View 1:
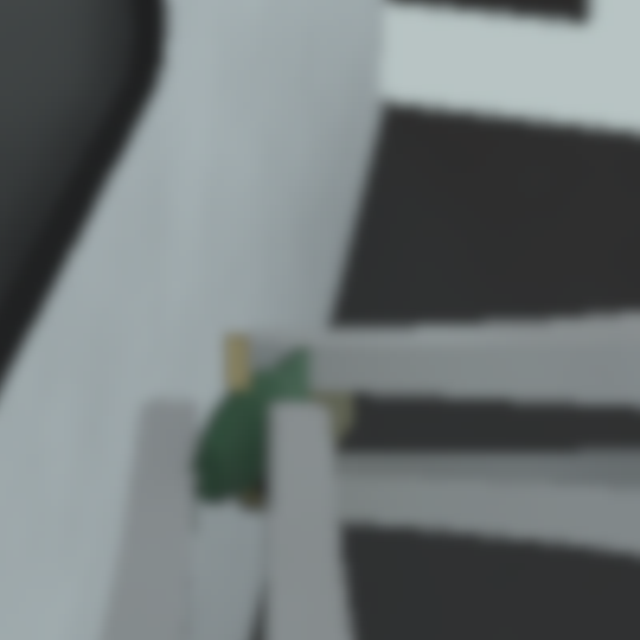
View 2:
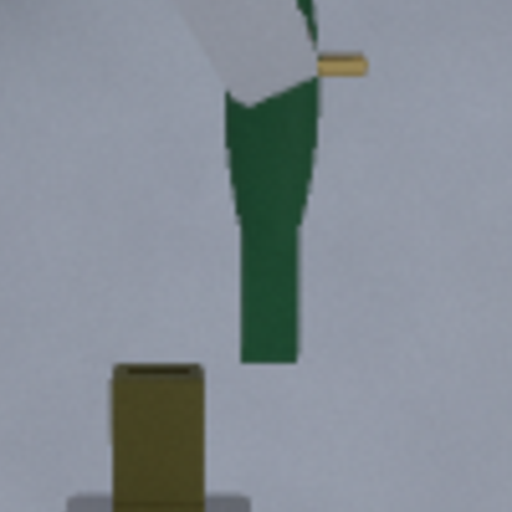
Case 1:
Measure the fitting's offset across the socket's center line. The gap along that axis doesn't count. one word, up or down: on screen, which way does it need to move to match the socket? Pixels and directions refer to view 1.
down

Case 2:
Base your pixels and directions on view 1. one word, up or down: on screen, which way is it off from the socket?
up

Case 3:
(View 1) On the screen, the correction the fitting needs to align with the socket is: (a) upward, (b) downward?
(b) downward

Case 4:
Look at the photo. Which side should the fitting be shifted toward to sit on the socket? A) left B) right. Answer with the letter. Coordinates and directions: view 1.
A

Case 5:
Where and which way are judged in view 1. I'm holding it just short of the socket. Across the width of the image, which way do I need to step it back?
To the left.
